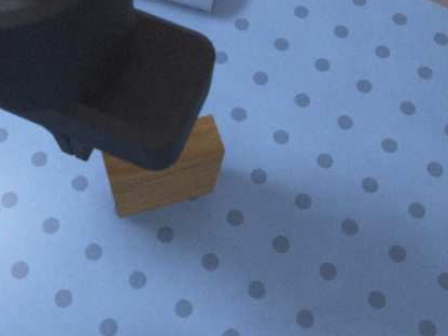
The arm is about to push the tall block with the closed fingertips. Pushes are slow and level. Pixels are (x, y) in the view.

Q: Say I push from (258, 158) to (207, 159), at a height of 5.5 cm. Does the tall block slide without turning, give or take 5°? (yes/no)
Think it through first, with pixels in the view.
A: In the view, it goes mostly left.
The center of mass is at (161, 170). Projected to the push's height, it's at (161, 161).
The push's line passes through the center of mass.
Pushing left, through the center of mass, slides it with almost no turn.
Answer: yes
